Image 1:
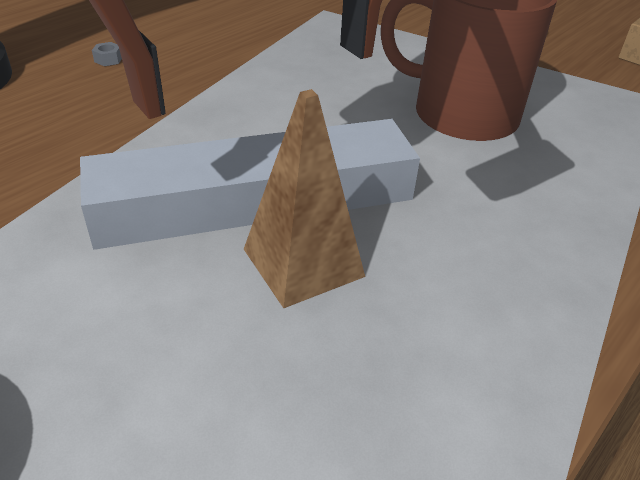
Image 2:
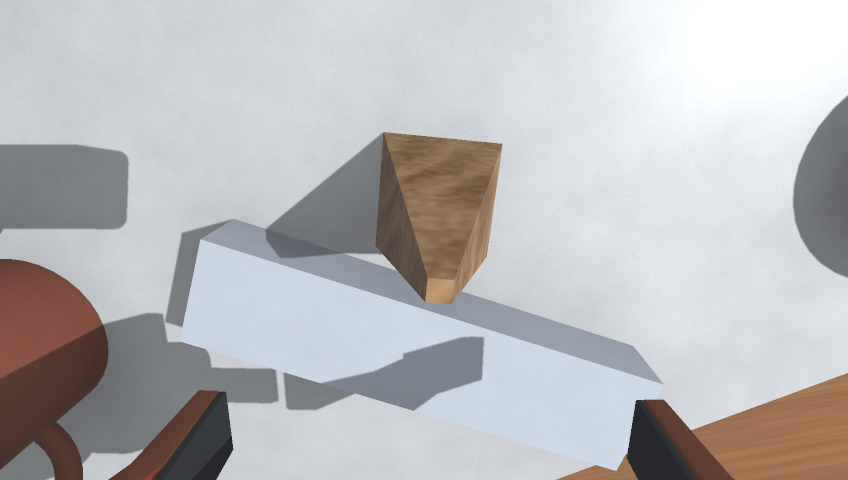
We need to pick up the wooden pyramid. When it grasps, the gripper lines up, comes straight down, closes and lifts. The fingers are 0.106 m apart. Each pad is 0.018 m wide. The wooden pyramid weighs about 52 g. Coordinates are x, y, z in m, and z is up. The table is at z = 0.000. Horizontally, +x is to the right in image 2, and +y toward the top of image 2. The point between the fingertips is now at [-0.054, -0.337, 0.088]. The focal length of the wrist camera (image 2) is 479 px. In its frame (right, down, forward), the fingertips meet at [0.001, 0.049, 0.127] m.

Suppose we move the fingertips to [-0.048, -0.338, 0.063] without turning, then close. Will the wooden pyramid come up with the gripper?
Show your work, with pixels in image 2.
Open fingertips: [280, 373] and [617, 380]
Their height above the table: 0.063 m
Way in: clear.
Between the pads: nothing. They close 0.024 m to the side of it.
Answer: No.

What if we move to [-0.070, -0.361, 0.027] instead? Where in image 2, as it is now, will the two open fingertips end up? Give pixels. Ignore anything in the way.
[261, 372] and [523, 377]

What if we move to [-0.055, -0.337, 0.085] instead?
[232, 413] and [623, 421]
